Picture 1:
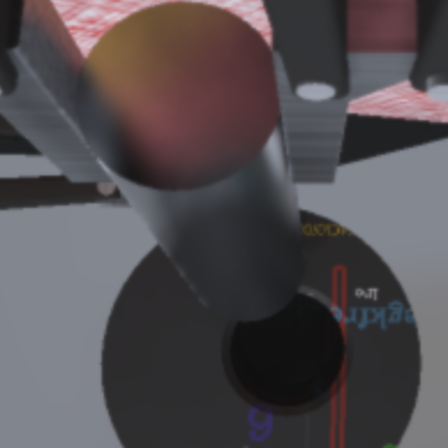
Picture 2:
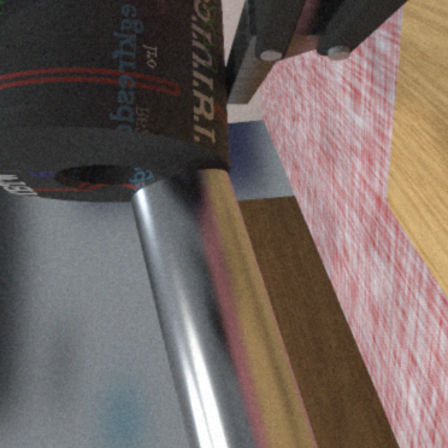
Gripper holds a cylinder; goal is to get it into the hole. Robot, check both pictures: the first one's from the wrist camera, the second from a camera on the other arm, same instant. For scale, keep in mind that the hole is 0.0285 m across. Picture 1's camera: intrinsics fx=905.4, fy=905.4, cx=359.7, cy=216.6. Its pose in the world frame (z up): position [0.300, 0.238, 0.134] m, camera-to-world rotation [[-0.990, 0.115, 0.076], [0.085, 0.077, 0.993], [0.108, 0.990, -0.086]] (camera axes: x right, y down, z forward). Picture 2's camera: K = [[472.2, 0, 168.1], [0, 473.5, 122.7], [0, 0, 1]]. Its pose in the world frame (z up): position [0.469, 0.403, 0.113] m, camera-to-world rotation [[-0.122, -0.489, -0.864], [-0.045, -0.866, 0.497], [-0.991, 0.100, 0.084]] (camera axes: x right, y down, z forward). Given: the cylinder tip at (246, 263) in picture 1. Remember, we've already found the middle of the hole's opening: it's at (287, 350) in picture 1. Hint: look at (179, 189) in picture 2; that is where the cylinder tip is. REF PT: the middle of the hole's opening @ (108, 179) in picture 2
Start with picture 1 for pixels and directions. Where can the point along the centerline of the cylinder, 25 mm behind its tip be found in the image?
(235, 236)
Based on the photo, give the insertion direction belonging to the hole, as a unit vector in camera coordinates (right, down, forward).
[-0.07, 0.03, 1.00]
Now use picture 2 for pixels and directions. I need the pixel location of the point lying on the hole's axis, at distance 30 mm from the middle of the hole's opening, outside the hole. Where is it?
(103, 284)
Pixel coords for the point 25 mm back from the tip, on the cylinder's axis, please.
(205, 280)
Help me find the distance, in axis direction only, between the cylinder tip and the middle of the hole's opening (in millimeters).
5.2 mm
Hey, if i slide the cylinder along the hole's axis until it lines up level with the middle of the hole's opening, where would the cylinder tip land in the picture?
(179, 171)
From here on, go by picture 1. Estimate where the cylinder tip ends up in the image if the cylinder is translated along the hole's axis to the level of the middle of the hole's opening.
(248, 263)
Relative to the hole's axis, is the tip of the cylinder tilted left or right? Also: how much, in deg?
right, 2°
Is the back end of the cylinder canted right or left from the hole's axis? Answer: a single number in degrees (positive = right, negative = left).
-2
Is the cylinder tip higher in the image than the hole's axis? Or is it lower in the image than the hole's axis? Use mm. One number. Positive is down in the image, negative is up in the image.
-21.3
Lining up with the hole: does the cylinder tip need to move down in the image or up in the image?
down
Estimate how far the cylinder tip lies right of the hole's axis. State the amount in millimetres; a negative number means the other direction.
-9.7
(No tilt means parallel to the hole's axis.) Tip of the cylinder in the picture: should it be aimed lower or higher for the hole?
higher
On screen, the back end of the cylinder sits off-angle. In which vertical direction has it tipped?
Up
